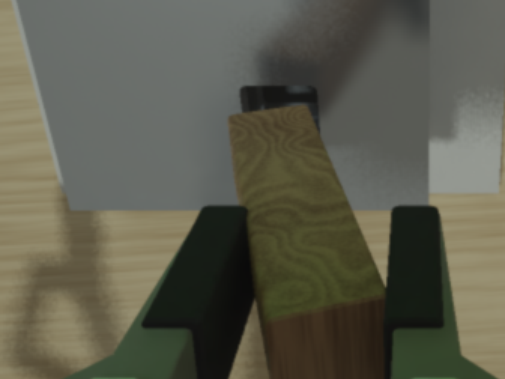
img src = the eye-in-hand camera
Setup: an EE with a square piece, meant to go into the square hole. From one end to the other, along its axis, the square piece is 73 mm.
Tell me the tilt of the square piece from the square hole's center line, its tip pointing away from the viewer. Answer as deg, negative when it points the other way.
12
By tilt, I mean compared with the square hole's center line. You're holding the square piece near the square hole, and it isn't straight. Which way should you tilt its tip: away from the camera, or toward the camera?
toward
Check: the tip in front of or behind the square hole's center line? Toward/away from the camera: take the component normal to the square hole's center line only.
In front
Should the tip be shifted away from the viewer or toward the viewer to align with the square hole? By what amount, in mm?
Away, 1.5 mm
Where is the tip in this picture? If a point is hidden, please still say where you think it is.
[271, 144]
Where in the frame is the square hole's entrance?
[280, 119]
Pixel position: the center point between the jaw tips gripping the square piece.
[322, 253]
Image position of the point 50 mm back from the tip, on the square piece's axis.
[307, 269]
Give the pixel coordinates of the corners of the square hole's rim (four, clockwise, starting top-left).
[238, 85], [316, 85], [321, 151], [246, 151]
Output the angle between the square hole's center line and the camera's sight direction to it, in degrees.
33°
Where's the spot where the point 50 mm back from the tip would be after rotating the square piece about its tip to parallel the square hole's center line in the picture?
[222, 303]
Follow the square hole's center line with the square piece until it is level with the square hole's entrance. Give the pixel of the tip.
[280, 114]
